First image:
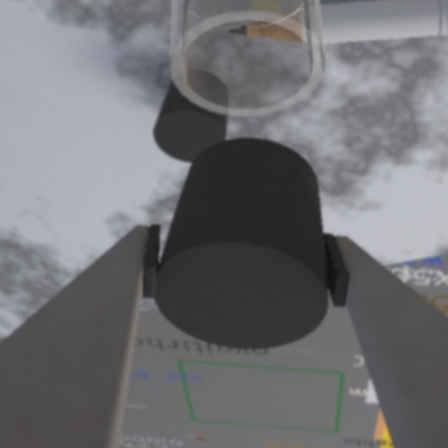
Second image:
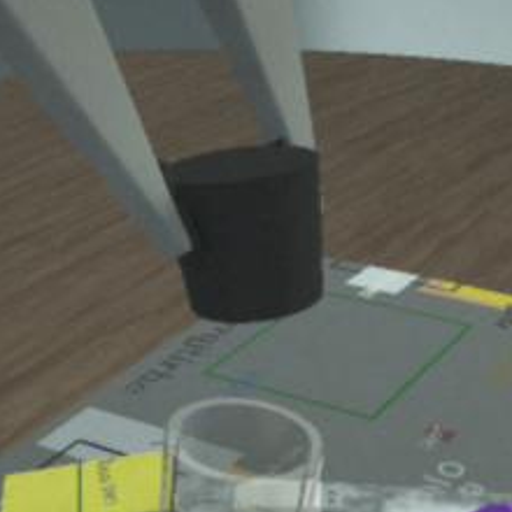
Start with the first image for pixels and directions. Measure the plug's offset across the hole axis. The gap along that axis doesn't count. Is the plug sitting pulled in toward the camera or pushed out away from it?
Pulled in toward the camera, 1.5 mm.

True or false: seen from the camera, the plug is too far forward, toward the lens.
True

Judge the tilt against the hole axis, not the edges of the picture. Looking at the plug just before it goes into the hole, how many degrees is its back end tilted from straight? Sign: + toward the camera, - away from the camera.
+13°

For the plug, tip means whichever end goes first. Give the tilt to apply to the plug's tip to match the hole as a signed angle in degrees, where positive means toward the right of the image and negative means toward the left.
-6°
